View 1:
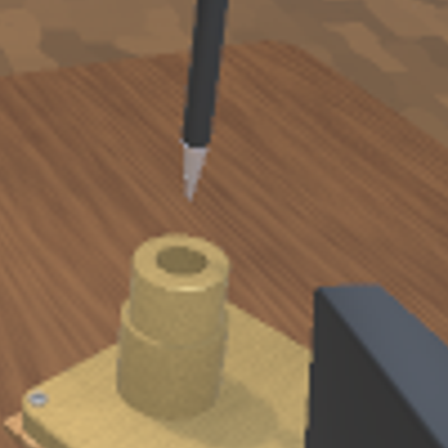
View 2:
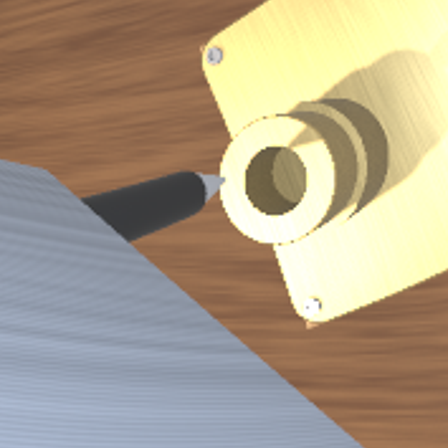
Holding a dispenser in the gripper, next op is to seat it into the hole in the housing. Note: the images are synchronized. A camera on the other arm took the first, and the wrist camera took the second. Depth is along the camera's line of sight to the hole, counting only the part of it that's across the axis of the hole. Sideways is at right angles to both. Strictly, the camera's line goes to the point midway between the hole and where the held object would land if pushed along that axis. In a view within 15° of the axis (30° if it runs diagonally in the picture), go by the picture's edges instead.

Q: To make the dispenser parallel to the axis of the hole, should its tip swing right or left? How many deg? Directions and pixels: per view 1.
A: Right, 1°
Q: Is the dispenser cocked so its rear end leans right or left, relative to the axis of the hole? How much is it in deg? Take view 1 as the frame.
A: Right, 1°
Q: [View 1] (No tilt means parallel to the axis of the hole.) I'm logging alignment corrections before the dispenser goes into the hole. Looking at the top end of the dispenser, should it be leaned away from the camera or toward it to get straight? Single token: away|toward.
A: away
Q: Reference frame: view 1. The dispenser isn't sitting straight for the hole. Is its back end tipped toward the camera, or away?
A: Toward
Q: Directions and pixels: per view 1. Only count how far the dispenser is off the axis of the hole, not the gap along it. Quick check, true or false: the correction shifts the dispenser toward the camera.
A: True
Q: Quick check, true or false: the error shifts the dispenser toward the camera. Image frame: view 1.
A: False
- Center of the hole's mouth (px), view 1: x=181, y=260
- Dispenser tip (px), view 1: x=188, y=198
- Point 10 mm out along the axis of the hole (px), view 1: x=184, y=228
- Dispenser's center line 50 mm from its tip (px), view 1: x=209, y=22
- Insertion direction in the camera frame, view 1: [-0.04, 0.89, 0.45]
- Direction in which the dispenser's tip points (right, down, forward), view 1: [-0.05, 0.85, 0.52]
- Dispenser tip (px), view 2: x=223, y=179
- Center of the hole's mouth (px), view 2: x=275, y=180
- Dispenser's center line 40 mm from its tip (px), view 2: x=119, y=216
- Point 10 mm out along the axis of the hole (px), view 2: x=256, y=187
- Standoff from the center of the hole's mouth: 16.3 mm
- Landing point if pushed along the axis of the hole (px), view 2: x=256, y=170
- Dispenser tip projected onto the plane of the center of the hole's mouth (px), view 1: x=183, y=251
